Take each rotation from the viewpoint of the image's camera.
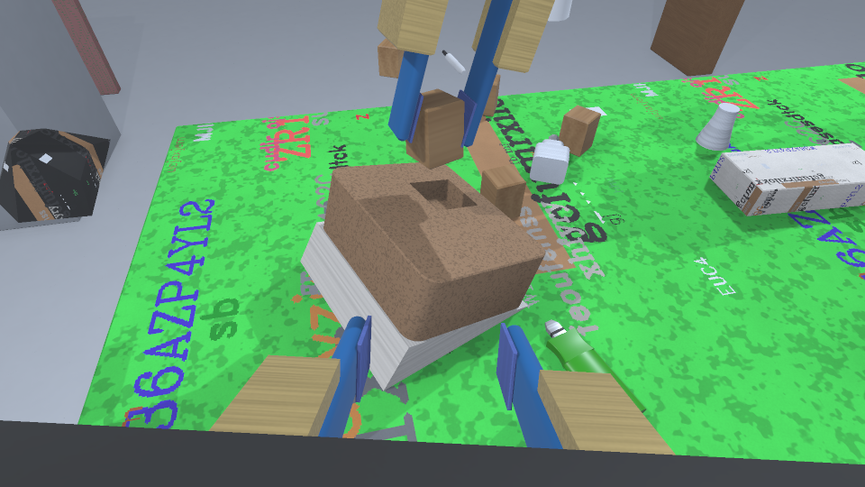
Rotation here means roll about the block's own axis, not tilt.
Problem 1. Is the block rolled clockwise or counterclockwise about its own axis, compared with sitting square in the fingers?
Counterclockwise
